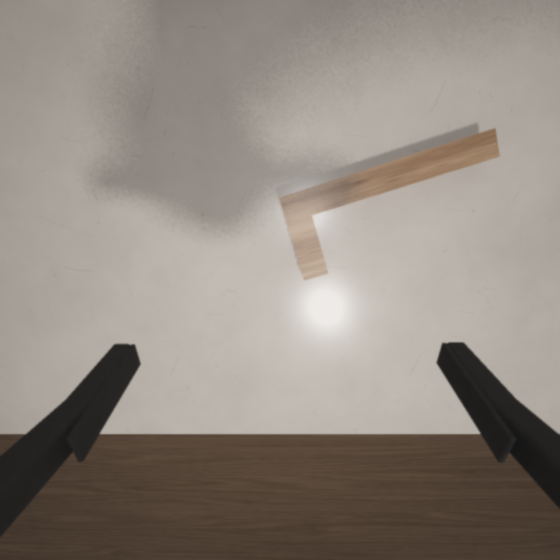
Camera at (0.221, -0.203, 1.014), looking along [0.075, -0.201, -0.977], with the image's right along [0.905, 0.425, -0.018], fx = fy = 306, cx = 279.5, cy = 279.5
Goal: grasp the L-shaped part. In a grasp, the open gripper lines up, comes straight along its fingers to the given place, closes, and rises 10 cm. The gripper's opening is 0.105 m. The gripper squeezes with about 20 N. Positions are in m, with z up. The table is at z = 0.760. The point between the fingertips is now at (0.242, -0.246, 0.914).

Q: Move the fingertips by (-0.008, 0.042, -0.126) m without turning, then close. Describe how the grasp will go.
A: A finger catches its edge, and pushes it aside.
